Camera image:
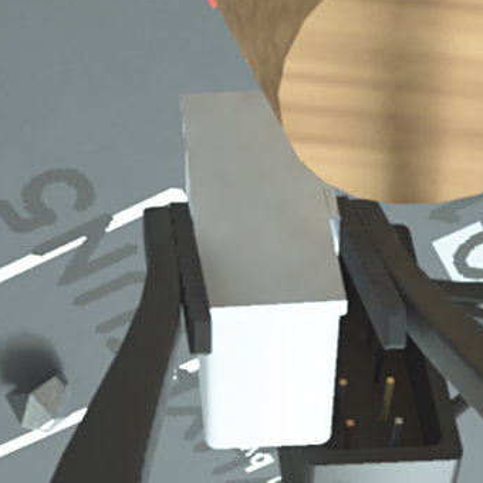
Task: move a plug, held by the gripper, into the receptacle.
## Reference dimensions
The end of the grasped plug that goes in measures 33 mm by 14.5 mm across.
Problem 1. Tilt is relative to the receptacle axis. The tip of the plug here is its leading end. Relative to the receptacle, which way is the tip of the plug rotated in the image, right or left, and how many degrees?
Right, 2 degrees
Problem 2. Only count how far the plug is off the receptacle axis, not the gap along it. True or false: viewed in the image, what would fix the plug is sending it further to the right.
True
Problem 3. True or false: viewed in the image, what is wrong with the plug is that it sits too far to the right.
False
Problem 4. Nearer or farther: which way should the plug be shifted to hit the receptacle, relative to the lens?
Farther
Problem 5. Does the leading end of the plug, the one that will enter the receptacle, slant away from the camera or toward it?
toward
